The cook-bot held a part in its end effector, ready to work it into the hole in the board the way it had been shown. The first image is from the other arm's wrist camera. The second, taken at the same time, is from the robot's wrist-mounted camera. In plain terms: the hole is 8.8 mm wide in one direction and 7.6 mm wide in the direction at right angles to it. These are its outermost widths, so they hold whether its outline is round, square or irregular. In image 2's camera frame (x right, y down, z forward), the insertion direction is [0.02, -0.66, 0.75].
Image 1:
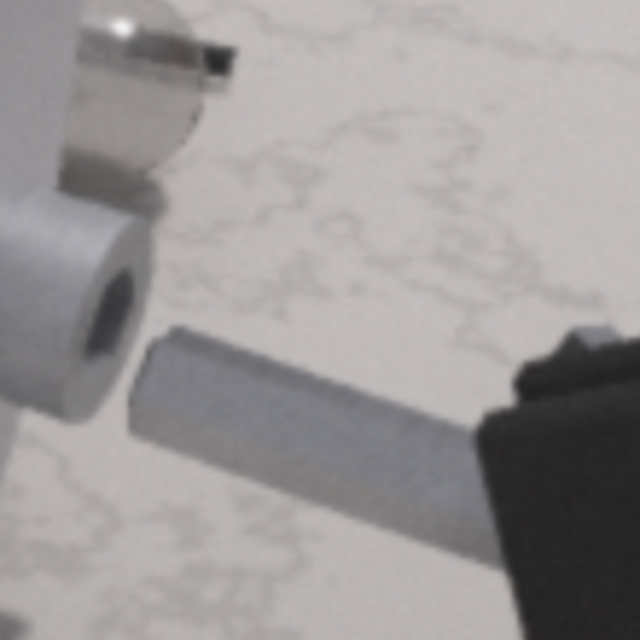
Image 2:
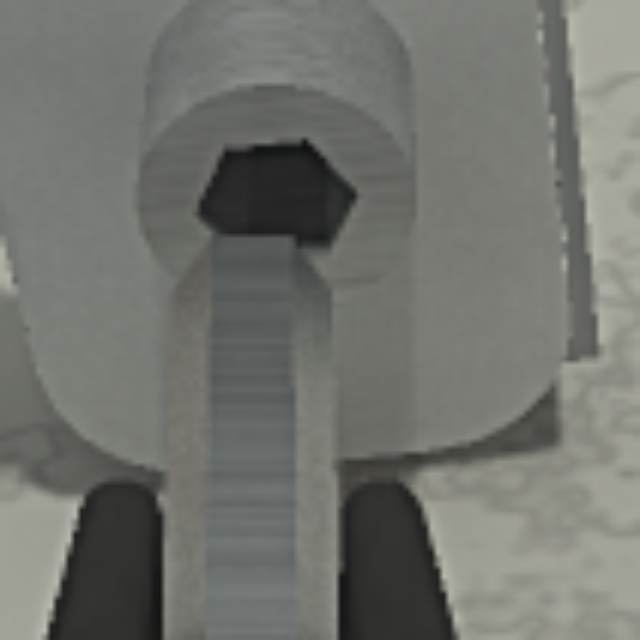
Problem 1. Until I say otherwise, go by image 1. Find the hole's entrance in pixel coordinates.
[110, 322]
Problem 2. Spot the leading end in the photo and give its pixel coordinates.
[147, 377]
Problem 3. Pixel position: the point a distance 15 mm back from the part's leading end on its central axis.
[351, 451]
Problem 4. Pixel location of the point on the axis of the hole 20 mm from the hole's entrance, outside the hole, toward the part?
[382, 411]
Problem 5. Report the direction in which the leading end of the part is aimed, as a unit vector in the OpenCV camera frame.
[-0.87, -0.27, 0.40]
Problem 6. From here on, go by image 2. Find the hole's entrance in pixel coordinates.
[276, 203]
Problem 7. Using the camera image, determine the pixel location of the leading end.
[251, 284]
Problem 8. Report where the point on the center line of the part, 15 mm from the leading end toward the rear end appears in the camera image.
[251, 478]
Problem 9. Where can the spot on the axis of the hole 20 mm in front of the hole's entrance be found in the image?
[268, 445]
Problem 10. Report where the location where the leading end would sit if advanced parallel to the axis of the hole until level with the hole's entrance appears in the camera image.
[253, 241]
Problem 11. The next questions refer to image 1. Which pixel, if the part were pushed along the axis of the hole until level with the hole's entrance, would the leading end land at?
[96, 360]
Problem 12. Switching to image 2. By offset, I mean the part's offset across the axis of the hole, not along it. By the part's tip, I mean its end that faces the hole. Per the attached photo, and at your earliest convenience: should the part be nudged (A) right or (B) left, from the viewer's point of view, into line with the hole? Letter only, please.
A
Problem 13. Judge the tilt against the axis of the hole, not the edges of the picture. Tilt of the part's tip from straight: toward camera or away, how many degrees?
Toward, 2°
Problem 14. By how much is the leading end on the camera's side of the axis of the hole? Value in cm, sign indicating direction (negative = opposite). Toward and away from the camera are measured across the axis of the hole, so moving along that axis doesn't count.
-0.3
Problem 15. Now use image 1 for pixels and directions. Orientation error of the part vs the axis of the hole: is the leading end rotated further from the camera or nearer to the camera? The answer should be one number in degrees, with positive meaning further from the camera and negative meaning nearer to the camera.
-2
